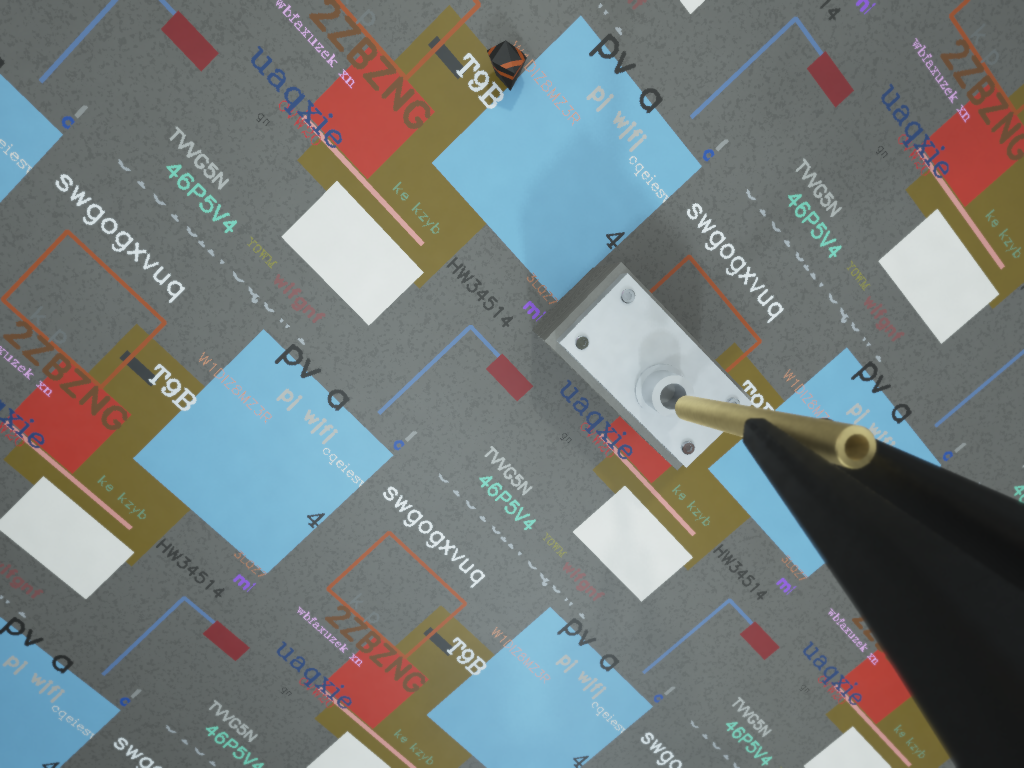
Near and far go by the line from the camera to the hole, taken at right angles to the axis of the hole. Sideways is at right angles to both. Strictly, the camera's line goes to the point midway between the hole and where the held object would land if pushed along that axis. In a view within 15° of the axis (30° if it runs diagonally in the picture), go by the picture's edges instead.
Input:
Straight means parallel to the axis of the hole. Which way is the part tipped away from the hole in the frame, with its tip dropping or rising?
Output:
dropping
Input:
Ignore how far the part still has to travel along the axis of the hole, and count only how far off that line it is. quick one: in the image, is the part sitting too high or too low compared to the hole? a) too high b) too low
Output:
b
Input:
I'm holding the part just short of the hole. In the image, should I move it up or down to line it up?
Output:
up
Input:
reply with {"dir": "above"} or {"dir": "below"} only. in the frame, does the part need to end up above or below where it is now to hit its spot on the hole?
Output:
{"dir": "above"}
